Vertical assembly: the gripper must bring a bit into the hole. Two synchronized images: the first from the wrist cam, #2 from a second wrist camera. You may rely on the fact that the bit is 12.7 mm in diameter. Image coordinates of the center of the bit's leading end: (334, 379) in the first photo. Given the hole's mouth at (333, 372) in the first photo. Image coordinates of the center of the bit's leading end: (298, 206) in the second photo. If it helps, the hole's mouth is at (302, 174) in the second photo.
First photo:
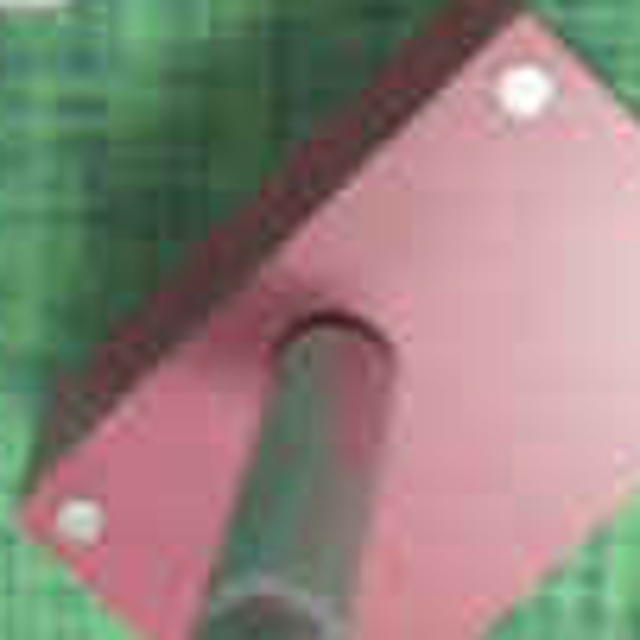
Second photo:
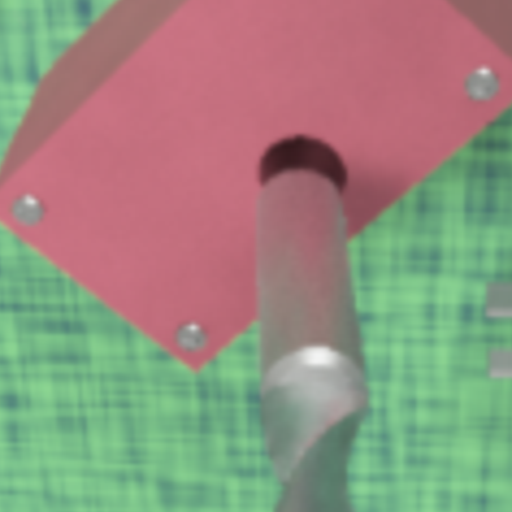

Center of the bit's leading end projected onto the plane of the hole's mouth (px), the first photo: (332, 360)
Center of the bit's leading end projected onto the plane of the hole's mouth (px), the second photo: (302, 182)
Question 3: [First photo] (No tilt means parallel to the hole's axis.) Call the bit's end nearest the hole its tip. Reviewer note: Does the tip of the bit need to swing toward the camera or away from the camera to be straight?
The tip needs to swing 6.5° away from the camera.
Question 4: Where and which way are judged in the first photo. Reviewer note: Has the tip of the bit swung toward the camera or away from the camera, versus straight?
The tip has swung 6.5° toward the camera.
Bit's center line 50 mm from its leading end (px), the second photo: (313, 383)
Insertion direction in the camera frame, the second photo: [0.08, -0.50, 0.86]
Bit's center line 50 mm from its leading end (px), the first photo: (272, 626)
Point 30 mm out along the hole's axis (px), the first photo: (342, 466)
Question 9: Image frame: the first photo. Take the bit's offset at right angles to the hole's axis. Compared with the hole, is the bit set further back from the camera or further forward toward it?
Further forward
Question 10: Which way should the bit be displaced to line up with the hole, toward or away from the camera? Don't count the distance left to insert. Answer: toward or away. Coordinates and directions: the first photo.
away
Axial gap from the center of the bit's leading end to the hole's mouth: 7 mm
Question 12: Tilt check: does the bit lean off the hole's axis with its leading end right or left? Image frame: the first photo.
Right
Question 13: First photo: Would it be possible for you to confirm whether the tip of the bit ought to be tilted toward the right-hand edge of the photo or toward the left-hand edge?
It ought to be tilted toward the left-hand edge.
